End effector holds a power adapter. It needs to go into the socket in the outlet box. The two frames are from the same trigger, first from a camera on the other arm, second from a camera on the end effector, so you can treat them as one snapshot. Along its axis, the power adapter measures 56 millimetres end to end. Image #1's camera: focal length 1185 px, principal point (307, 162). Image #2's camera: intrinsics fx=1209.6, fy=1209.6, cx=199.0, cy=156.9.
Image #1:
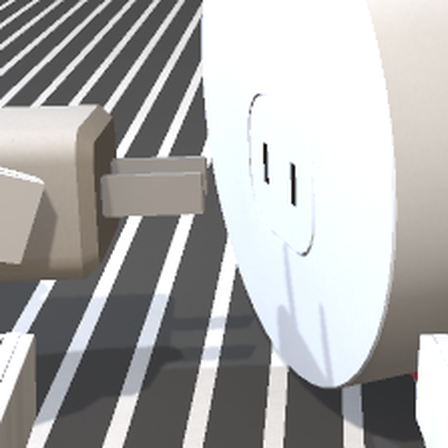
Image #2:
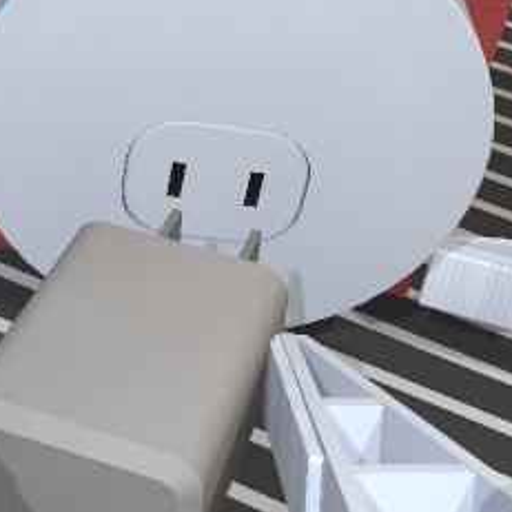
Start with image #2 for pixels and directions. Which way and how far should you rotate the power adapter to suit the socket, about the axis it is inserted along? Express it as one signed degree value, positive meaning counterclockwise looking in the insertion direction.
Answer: -6°
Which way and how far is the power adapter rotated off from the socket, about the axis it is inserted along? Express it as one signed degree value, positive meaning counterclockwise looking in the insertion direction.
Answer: +6°
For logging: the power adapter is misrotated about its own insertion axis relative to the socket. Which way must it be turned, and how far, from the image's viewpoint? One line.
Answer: clockwise 6 degrees
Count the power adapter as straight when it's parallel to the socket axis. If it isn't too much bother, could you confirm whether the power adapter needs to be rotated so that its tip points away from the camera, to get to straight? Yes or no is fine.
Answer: No
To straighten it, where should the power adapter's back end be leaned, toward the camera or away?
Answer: It should be leaned away from the camera.
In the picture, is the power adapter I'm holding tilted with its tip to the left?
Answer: No
